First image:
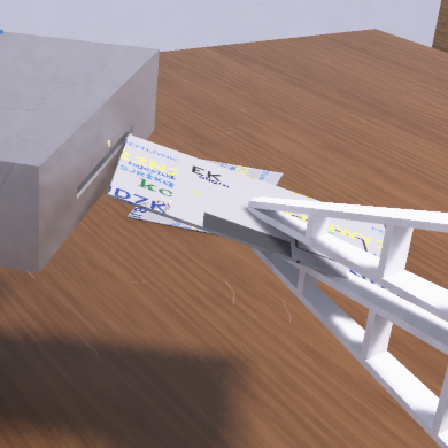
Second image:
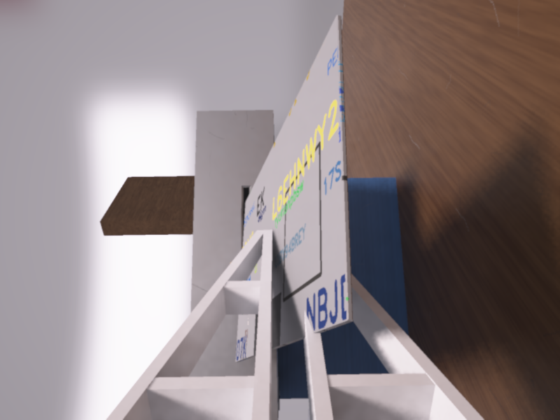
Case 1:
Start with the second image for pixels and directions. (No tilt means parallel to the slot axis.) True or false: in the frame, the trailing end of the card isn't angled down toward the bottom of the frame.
True
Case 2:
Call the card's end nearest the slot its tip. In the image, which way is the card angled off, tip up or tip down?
Tip down
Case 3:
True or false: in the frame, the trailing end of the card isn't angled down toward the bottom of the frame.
True
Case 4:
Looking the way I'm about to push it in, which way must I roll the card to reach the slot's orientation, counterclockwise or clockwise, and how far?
Counterclockwise, 4°.
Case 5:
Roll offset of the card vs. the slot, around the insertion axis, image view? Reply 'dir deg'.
cw 4
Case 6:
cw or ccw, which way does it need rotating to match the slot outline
ccw
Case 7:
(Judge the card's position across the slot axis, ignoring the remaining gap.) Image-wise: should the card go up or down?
Up
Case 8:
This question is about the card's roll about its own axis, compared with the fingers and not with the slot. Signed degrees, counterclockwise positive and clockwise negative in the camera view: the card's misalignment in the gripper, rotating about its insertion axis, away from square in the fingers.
-2°
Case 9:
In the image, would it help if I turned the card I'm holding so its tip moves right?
Yes
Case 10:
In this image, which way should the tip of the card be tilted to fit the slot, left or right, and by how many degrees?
Right, 15 degrees
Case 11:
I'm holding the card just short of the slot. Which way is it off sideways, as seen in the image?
Left.
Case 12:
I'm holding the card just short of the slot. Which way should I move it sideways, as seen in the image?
Right.
